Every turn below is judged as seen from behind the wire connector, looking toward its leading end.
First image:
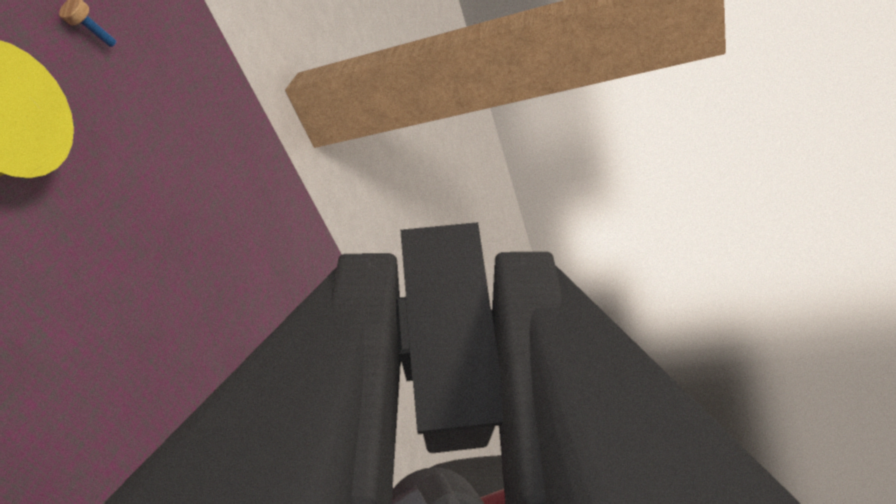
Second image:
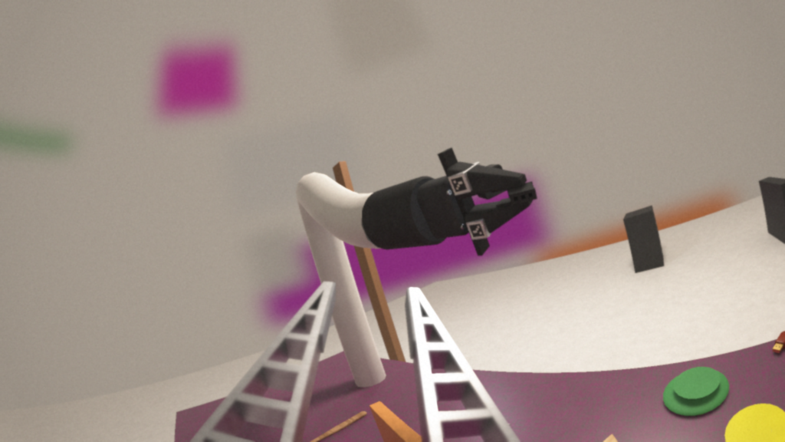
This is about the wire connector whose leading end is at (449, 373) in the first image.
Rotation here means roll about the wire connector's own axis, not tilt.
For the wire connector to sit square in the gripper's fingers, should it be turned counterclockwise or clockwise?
clockwise
